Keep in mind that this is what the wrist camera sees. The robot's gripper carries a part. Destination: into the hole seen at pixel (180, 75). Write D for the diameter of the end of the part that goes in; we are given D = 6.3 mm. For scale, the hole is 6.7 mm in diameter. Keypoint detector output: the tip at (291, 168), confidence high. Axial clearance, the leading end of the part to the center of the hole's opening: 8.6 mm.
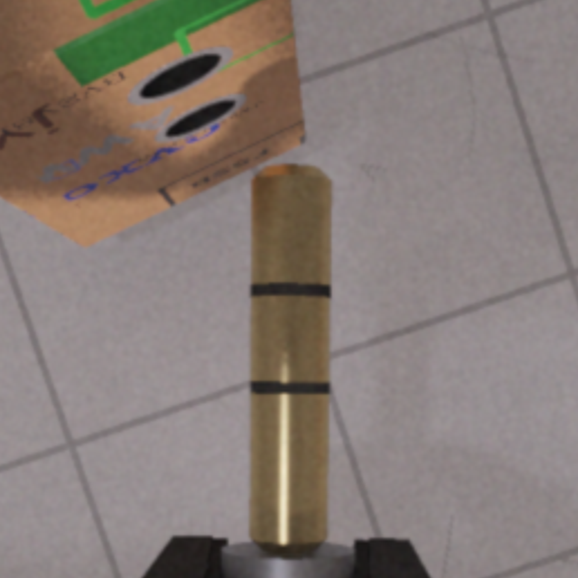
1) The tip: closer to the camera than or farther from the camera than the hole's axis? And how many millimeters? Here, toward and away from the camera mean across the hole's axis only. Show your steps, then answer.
Tip at (291, 168), hole at (180, 75)
Gap along the axis ≈ 8.6 mm
Pushed straight in, it lands at (245, 66)
Its miss has a component of 20.0 px farther from the camera
Scale that way ≈ 3.58 px/mm
Offset = 20.0 / 3.58 = 5.6 mm
Final answer: 5.6 mm farther

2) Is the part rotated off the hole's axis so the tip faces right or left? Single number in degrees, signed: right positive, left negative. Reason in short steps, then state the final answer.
Tip at (291, 168)
30 mm back along its center line: (288, 549)
If it were straight, that would be at (451, 516)
The difference has a component of 161.8 px left
At about 12.5 px/mm, that's 161.8 / 12.5 = 12.9 mm
Its back end leans asin(12.9 / 30) = 25° that way, so its tip points right
Final answer: 25

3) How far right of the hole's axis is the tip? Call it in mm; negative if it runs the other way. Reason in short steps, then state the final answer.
Tip at (291, 168), hole at (180, 75)
Gap along the axis ≈ 8.6 mm
Pushed straight in, it lands at (245, 66)
Its miss has a component of 63.0 px right
Scale that way ≈ 13.29 px/mm
Offset = 63.0 / 13.29 = 4.7 mm
Final answer: 4.7
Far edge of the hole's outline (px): (186, 86)
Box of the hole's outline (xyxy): [138, 52, 221, 98]
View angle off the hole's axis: 75°
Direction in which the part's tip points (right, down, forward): [0.01, -0.99, -0.11]
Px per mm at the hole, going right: 13.6
